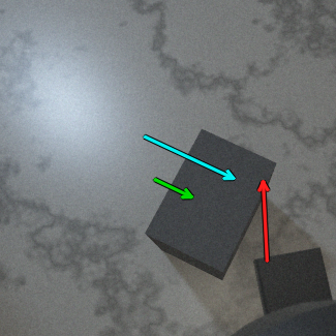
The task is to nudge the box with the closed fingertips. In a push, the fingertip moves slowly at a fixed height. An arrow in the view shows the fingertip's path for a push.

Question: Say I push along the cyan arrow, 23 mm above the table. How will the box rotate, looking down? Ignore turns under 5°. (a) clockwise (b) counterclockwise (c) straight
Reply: a
